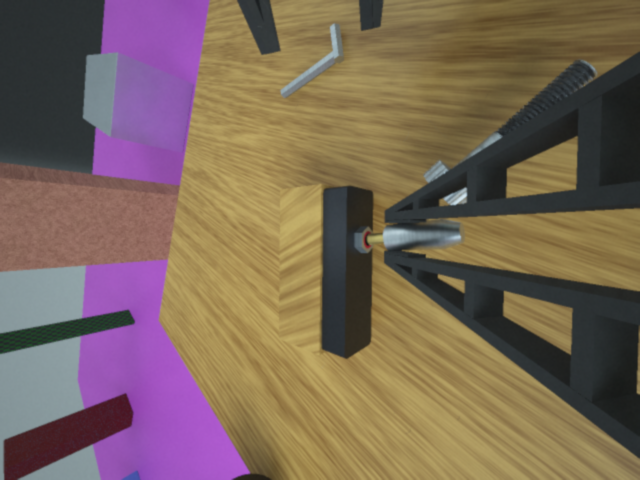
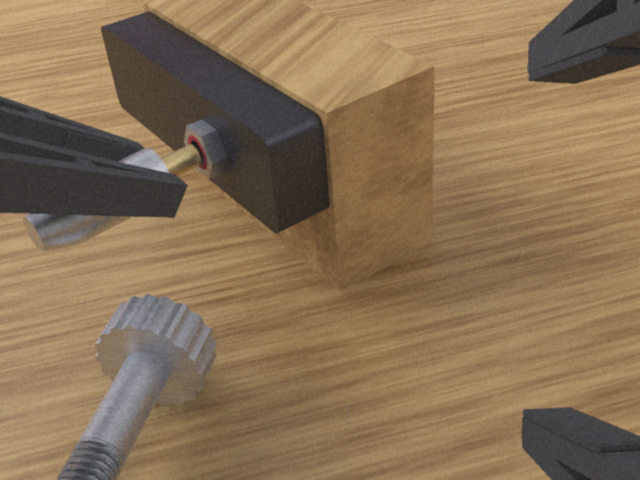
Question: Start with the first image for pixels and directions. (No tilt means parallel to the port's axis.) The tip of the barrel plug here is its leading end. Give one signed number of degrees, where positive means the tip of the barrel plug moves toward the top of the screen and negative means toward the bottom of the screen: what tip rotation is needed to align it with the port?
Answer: 5
